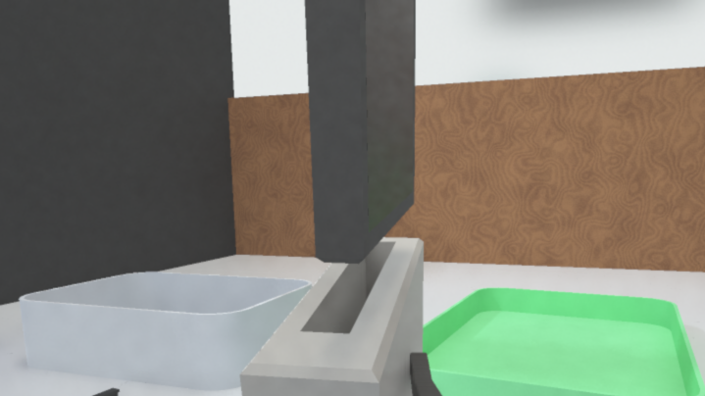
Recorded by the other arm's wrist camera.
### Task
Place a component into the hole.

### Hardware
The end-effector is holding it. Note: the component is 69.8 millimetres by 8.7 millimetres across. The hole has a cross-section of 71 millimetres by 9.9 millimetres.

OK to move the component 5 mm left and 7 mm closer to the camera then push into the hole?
No. That move goes the wrong way. Tilt the component's rear end 3° closer to the camera, pivoting on its tip. Shift the component 5 mm left and 7 mm farther from the camera. Then push it straight in.
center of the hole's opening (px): (359, 276)
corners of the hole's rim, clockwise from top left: (364, 241), (395, 241), (349, 333), (300, 331)
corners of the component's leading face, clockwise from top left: (324, 262), (388, 207), (409, 207), (358, 263)
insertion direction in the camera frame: [0.02, 0.95, 0.32]
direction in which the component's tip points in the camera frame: [0.01, 0.96, 0.28]
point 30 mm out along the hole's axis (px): (355, 156)
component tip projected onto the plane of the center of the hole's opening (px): (378, 284)
